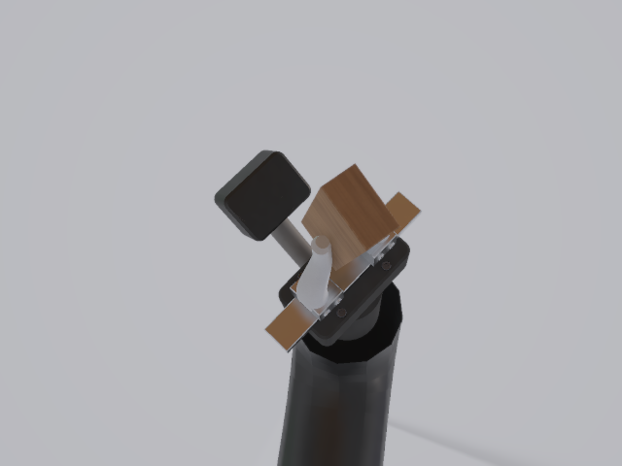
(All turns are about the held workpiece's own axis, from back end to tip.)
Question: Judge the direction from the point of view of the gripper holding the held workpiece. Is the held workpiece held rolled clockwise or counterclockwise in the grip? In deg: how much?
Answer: counterclockwise, 10.3 degrees
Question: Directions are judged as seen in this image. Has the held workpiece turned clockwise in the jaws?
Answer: yes
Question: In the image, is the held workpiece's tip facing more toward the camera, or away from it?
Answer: toward
